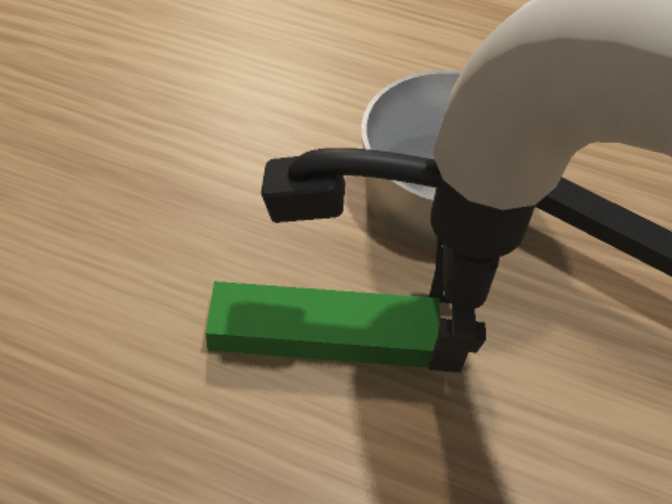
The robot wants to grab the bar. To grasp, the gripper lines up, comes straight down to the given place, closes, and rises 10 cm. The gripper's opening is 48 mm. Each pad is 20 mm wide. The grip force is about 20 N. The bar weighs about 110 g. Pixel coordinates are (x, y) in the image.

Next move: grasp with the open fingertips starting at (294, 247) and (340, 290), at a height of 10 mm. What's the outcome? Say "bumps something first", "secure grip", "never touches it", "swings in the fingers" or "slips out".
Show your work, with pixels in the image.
Way in: a finger hits the bar at (334, 293).
Answer: bumps something first
